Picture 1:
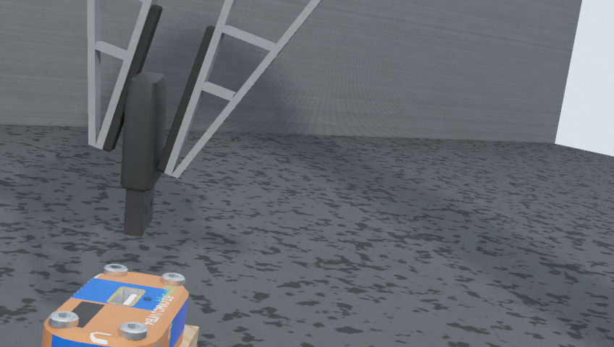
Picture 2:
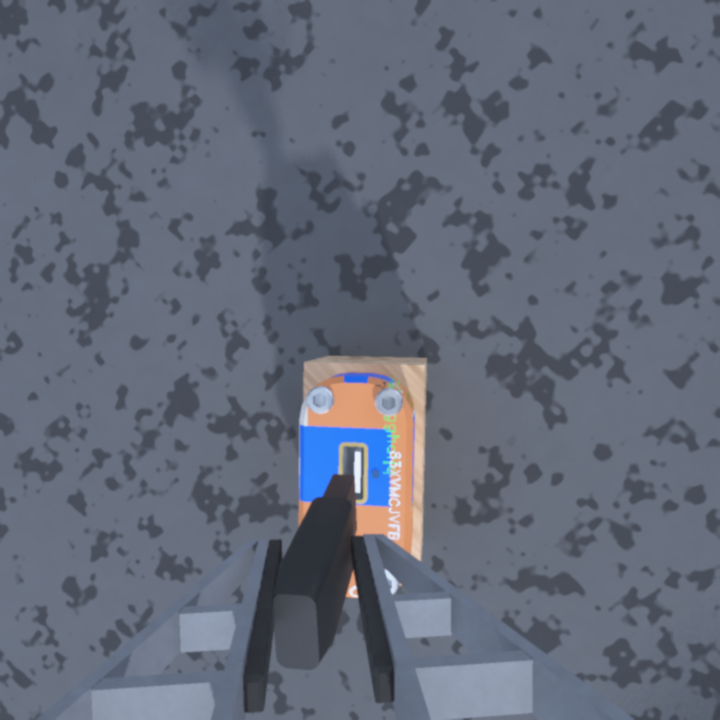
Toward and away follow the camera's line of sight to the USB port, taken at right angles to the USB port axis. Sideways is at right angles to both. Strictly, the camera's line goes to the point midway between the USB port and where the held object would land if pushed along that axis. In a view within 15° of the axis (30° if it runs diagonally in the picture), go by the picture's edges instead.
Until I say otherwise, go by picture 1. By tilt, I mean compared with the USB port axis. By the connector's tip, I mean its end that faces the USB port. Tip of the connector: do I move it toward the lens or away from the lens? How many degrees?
Toward the lens, 8.4°
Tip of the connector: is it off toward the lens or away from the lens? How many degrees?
Away from the lens, 8.4°
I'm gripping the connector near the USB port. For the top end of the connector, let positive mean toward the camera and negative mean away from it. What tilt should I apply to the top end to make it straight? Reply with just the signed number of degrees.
-8.4
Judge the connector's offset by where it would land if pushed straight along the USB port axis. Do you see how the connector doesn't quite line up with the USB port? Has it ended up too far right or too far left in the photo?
It's ended up too far right.
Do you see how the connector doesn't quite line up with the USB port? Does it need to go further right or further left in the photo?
It needs to go further left.
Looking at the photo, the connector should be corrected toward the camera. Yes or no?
No
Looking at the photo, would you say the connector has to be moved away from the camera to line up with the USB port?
Yes
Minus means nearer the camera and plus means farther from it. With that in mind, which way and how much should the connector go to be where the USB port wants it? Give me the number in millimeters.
+1.2 mm
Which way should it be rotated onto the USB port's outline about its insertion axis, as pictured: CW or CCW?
CW
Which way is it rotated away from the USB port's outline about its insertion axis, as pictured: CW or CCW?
CCW
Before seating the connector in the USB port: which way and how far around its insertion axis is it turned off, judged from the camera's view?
counterclockwise 1.7°
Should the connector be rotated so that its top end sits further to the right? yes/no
yes
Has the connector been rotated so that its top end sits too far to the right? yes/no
no
